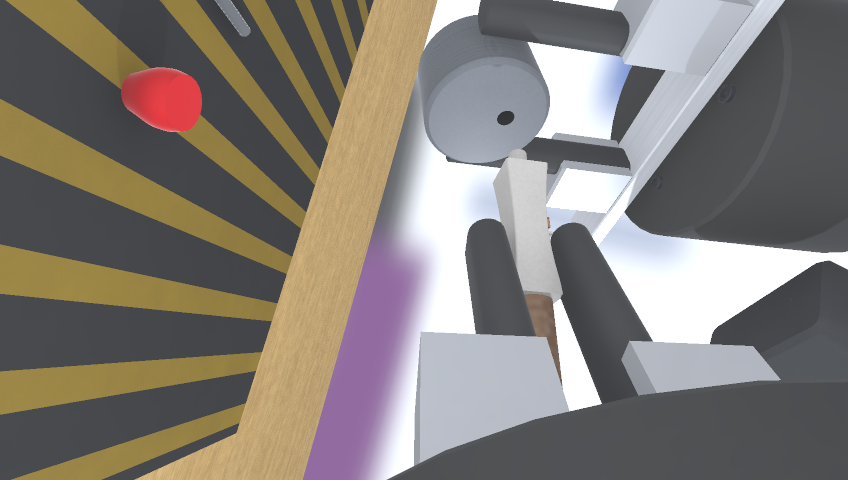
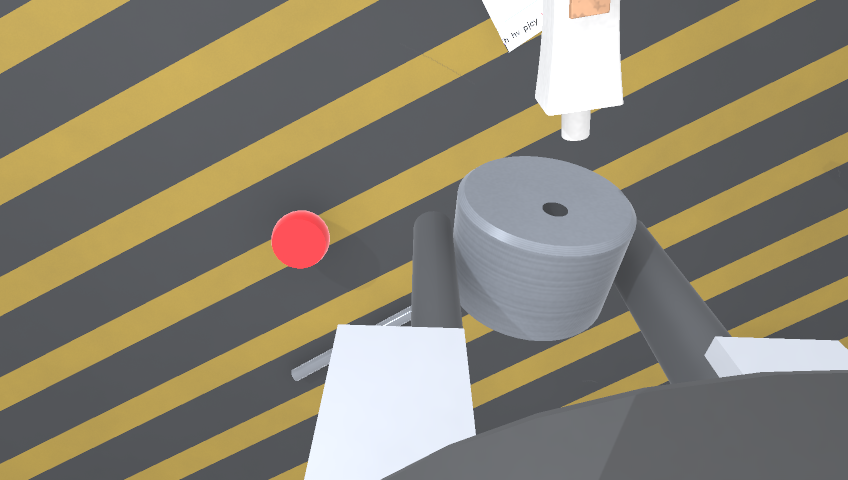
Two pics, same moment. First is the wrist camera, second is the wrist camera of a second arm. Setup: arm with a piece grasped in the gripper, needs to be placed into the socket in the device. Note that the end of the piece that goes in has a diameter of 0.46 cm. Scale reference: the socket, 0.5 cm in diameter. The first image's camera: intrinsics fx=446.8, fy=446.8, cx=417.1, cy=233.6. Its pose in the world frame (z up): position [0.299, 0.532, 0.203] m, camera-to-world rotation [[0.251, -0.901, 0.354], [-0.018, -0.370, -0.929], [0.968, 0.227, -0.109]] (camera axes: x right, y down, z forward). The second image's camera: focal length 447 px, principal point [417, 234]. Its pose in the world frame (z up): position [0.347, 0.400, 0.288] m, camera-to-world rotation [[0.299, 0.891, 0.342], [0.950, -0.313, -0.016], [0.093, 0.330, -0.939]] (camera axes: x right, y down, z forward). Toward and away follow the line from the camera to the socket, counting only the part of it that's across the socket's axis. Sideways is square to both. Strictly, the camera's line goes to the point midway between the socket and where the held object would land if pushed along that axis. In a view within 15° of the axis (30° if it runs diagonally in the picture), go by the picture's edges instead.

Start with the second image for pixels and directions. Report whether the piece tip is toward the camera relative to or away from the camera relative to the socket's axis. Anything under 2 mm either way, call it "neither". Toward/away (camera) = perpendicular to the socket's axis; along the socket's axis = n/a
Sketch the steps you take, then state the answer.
The second image: leading end at [575, 135], socket at [555, 209]
The first image: leading end at [517, 154], socket at [505, 118]
Let g be the gap along the axis, d the offset away from the second image's camera, and s the offset to the right in the second image
s ≈ 0.0 mm
In the second image it looks 13.2 mm out along the axis: 0.85 g + 0.53 d = 13.2
In the first image it looks 9.9 mm out along the axis: 0.64 g - 0.62 d - 0.47 s = 9.9
Solving: g = 15.5 mm, d = 0.0 mm
So: neither
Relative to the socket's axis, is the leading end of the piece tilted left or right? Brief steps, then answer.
Leading end at [575, 135]
10 mm back along its center line: [577, 77]
If it were straight, that would be at [590, 78]
The difference has a component of 13.6 px left
At about 6.43 px/mm, that's 13.6 / 6.43 = 2.1 mm
Its rear end leans asin(2.1 / 10) = 12° that way, so its leading end points right
So: right
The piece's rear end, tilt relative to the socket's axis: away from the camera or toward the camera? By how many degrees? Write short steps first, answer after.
Leading end at [575, 135]
10 mm back along its center line: [577, 77]
If it were straight, that would be at [590, 78]
The difference has a component of 0.0 px away from the camera
At about 1.92 px/mm, that's 0.0 / 1.92 = 0.0 mm
Its rear end leans asin(0.0 / 10) = 0° that way
So: 0°
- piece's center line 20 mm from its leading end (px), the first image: [523, 220]
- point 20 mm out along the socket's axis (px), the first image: [521, 165]
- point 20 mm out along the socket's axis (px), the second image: [581, 111]
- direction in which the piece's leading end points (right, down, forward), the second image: [0.16, 0.83, 0.54]
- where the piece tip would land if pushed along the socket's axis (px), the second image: [555, 209]
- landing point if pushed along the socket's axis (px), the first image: [505, 118]
